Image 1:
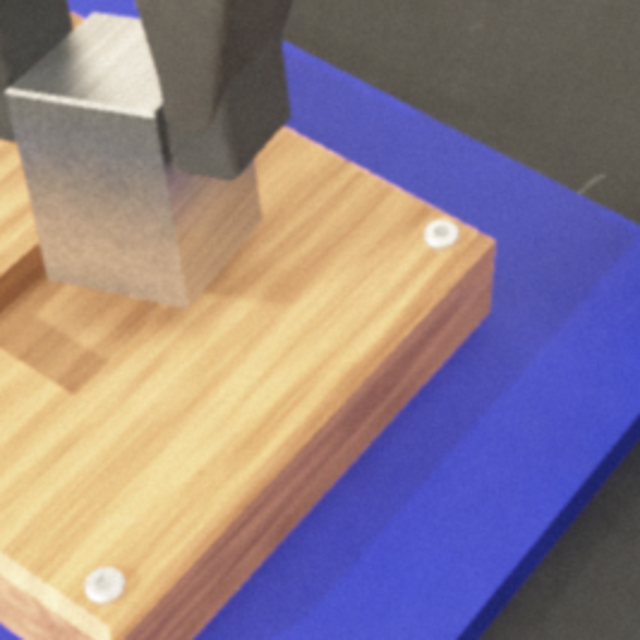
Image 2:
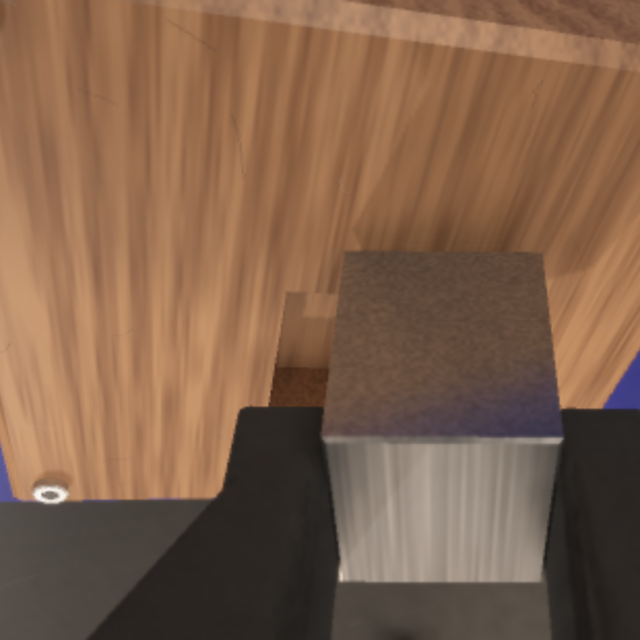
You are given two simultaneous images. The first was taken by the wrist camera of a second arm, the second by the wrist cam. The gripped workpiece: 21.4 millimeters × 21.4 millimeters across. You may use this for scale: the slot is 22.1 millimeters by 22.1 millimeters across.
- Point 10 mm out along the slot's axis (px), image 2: (374, 420)
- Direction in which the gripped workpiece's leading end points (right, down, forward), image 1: [0.08, 0.78, 0.63]
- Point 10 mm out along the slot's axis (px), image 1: (58, 255)

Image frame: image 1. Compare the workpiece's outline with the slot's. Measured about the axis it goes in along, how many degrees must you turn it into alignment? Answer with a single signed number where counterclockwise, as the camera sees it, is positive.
-13.2 degrees

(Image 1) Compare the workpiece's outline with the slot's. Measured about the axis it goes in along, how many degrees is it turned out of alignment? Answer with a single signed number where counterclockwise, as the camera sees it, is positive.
+13.2 degrees

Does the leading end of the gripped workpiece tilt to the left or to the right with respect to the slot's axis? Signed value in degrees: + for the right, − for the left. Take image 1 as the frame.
1.3
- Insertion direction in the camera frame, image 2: [-0.17, -0.86, 0.49]
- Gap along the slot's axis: 0.48 cm
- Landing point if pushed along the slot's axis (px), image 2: (436, 297)
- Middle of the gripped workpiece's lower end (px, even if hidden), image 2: (443, 327)
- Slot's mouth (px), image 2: (364, 356)

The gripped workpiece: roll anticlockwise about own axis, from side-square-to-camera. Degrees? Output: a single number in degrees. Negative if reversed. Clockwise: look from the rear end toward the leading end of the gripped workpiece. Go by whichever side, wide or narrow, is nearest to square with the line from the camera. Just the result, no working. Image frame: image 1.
-35.1

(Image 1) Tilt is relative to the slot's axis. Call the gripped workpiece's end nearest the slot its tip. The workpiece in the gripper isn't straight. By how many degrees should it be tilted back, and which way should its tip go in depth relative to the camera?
15.0°, tip away from the camera
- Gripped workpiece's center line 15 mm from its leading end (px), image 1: (139, 156)
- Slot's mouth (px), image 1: (68, 304)
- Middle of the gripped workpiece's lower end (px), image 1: (157, 251)

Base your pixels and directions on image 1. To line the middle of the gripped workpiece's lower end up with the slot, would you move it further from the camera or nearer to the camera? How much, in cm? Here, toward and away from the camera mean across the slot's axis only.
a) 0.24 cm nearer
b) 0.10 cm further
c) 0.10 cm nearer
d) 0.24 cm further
a

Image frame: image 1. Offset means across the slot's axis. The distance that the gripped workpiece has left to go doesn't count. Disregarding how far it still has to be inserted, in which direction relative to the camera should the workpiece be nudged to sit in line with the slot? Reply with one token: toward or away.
toward
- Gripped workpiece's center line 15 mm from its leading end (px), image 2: (442, 417)
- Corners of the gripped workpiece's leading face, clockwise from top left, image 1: (129, 199), (259, 223), (188, 308), (53, 280)
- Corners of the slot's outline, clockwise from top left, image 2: (286, 291), (470, 300), (427, 409), (268, 407)
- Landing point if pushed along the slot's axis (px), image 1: (160, 275)
